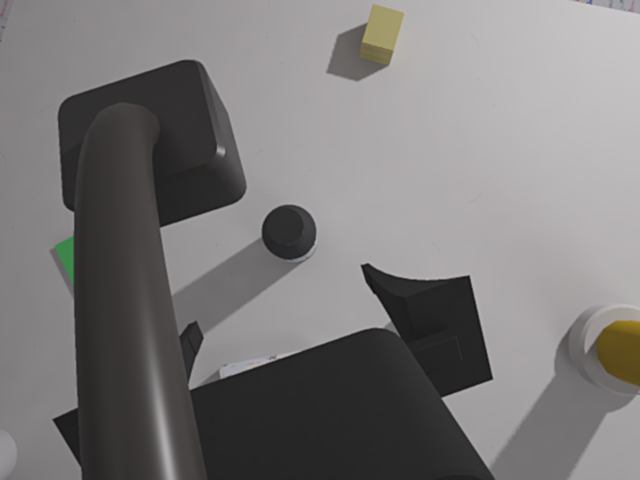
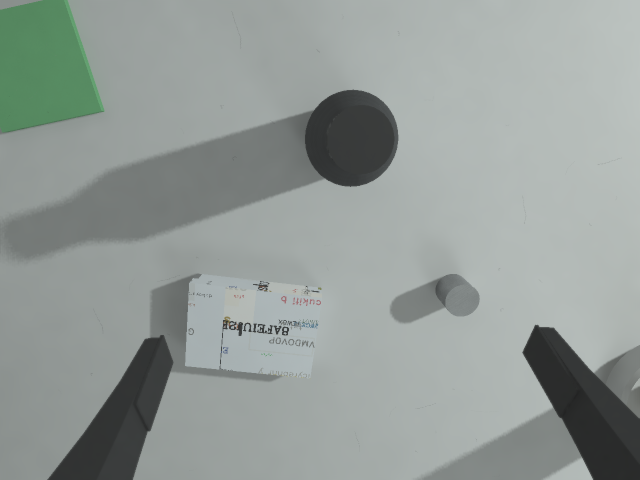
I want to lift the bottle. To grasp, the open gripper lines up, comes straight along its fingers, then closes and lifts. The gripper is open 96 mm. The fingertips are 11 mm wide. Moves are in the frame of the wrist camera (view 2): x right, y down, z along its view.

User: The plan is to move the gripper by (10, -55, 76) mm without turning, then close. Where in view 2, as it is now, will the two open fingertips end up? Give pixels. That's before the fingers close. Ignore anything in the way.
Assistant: (255, 183) and (460, 179)

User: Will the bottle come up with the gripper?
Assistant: No

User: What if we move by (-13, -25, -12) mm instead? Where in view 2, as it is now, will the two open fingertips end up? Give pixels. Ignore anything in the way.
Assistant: (92, 256) and (502, 247)
